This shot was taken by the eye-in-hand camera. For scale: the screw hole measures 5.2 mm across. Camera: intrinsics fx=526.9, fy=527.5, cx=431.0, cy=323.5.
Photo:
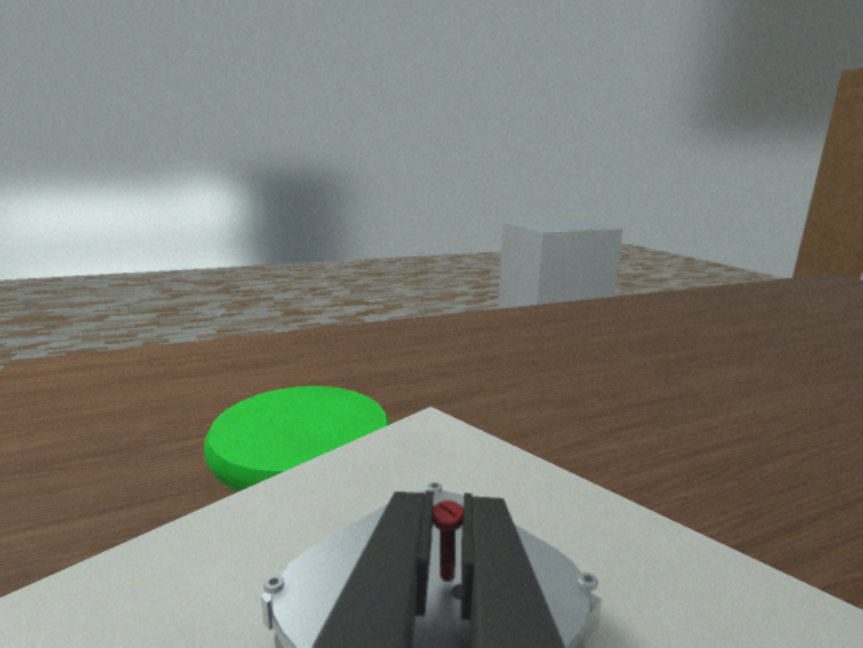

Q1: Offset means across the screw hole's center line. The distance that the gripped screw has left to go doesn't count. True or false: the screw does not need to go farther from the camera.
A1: True
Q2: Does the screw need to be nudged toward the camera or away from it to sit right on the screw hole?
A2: Toward it
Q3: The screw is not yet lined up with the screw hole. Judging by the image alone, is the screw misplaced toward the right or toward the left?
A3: Toward the left
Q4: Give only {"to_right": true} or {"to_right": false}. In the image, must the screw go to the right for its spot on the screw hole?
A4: {"to_right": true}
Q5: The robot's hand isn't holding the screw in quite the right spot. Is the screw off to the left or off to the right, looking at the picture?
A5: It's off to the left.
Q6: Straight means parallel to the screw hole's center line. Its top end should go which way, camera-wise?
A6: Away from the camera.
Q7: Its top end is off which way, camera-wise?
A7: Toward the camera.
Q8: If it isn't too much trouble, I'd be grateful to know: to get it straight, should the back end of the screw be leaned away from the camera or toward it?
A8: Away
